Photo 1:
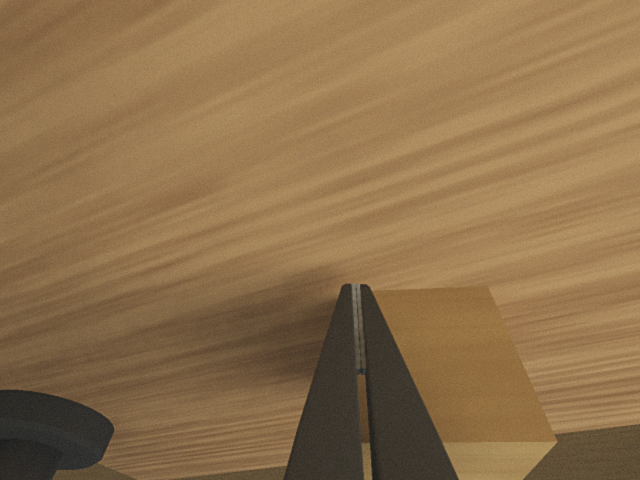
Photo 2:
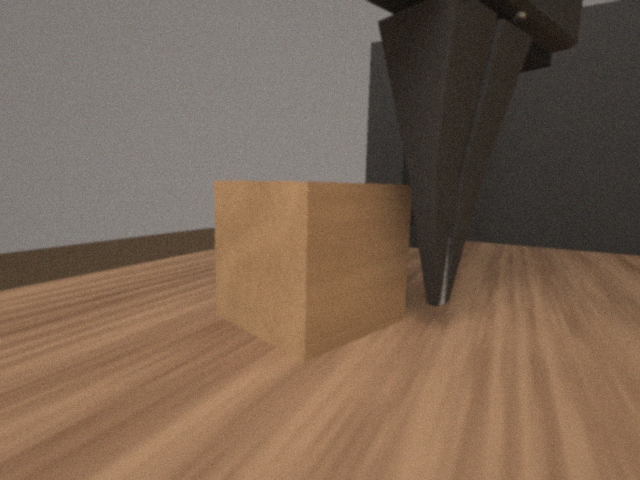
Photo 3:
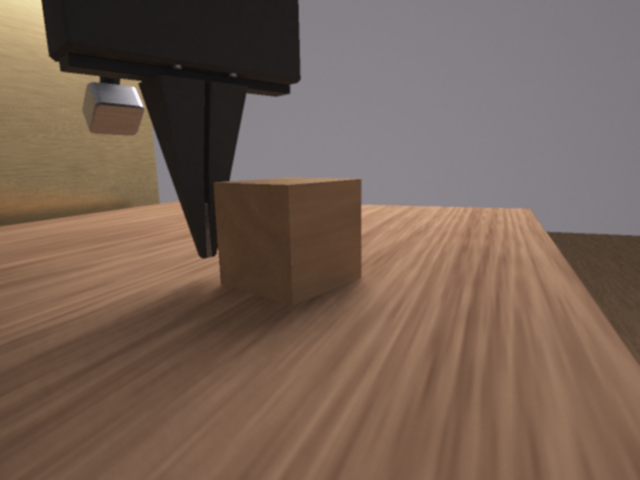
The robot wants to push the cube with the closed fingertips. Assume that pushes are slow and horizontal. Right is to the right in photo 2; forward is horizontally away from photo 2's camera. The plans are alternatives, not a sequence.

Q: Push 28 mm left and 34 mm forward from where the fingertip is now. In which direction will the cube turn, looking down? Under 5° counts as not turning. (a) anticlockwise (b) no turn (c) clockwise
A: a

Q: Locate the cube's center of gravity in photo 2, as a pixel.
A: [311, 251]

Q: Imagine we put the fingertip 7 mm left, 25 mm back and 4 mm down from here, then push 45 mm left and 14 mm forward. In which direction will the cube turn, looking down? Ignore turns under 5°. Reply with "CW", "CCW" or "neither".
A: CW

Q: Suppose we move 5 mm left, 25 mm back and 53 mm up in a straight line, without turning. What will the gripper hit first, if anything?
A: Nothing

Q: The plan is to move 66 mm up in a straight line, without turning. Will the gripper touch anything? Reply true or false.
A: false

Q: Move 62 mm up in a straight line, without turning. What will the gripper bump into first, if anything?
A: Nothing
